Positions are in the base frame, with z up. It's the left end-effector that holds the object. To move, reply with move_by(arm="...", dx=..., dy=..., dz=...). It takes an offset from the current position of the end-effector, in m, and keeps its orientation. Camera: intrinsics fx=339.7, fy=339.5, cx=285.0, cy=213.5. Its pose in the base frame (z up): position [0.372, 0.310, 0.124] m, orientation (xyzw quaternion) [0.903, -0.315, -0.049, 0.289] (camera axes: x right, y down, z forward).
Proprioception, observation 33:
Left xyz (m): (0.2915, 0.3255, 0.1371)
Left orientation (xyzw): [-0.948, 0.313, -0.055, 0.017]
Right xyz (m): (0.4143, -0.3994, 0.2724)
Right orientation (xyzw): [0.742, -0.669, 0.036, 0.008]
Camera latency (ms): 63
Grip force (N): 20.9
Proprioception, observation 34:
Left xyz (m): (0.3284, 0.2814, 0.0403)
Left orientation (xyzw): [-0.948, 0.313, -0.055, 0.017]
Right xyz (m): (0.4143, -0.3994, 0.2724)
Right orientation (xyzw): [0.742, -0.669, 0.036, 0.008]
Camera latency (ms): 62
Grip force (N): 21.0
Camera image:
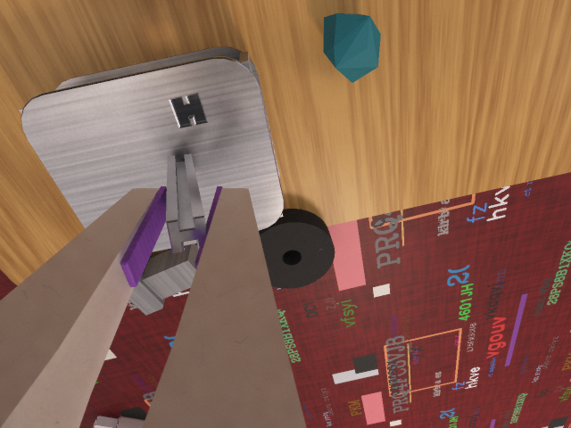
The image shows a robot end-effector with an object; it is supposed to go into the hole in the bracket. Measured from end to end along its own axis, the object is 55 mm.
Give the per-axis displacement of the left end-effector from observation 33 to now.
(0.0369, -0.0441, -0.0968)
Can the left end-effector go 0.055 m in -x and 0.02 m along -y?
move_by(arm="left", dx=-0.0550, dy=-0.0200, dz=0.0000)
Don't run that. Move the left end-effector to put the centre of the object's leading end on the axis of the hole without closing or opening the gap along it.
move_by(arm="left", dx=0.0155, dy=0.0121, dz=0.0000)
